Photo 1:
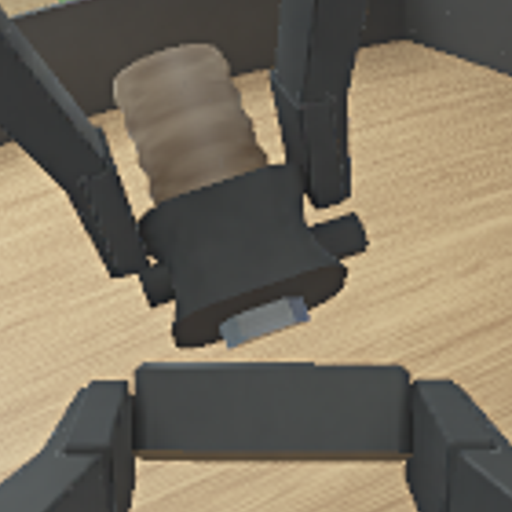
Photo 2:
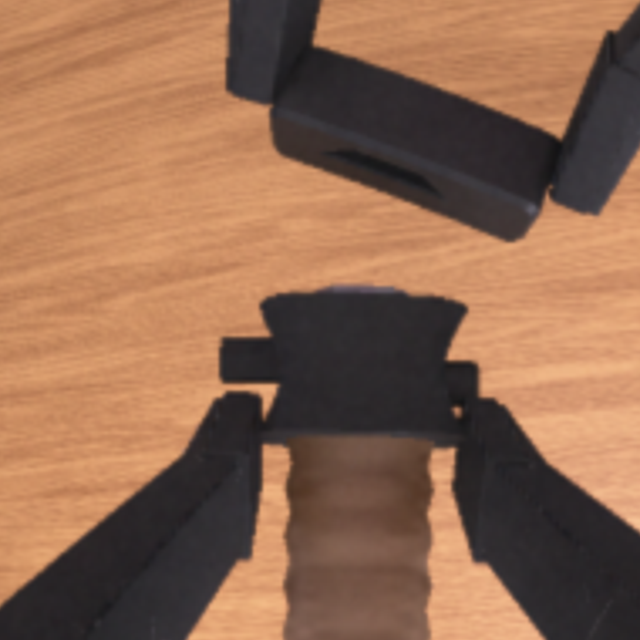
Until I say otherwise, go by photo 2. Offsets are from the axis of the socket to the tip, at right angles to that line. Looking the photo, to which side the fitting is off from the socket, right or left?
Right

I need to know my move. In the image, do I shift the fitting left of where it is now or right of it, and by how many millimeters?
Left of it, 4.9 mm

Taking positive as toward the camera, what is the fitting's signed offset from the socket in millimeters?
-25.5 mm

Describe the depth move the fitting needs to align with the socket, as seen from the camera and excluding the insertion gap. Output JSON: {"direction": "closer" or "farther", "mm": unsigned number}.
{"direction": "closer", "mm": 25.5}

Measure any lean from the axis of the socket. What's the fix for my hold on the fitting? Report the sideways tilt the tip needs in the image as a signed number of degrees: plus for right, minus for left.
20.4°

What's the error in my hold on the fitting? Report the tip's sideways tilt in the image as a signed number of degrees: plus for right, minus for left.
-20.4°

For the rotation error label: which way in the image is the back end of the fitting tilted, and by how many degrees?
Right, 20.4°
